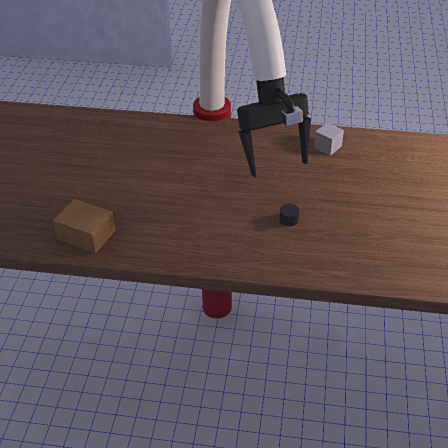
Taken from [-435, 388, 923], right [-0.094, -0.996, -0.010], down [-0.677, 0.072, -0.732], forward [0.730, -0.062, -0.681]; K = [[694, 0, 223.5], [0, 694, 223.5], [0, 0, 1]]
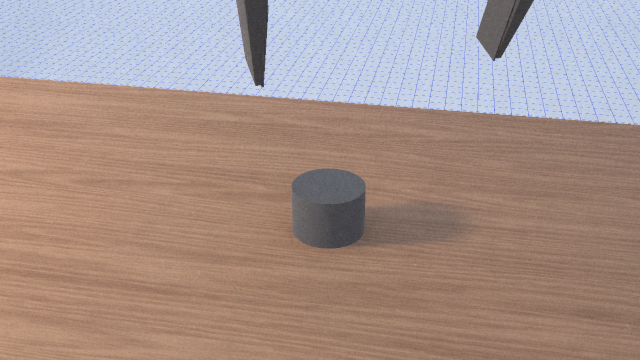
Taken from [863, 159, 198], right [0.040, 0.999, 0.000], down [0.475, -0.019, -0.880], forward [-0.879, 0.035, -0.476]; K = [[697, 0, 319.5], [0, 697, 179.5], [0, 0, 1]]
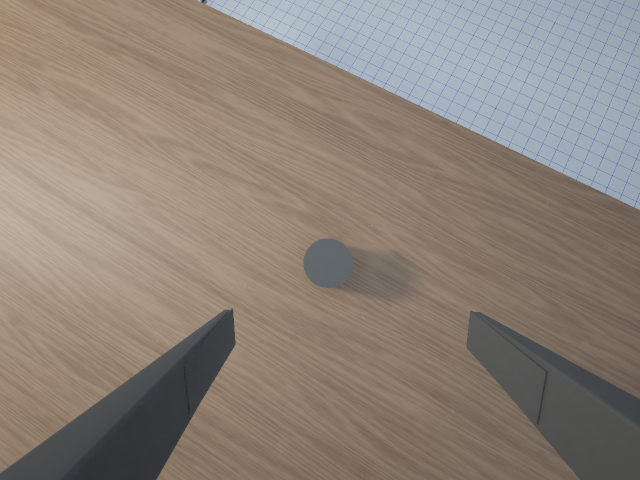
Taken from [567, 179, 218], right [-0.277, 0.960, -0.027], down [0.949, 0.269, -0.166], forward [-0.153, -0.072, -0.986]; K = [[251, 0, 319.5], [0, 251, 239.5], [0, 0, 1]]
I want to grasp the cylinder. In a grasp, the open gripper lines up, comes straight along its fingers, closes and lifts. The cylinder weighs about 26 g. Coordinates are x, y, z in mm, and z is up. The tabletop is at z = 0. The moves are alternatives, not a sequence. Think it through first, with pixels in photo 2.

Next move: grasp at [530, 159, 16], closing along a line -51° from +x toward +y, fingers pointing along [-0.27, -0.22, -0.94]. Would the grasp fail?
Open fingertips: [217, 215] and [362, 155]
Their height above the table: 16 mm
Way in: clear.
The fingers overlap it by 14 mm from their tips.
They meet a corner or a slope.
That's too steep for friction to hold.
Answer: Yes

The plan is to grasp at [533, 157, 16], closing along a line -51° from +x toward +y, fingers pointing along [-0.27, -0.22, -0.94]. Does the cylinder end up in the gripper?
Open fingertips: [212, 219] and [359, 158]
Their height above the table: 16 mm
Way in: clear.
The fingers overlap it by 14 mm from their tips.
They meet a corner or a slope.
That's too steep for friction to hold.
Answer: No.
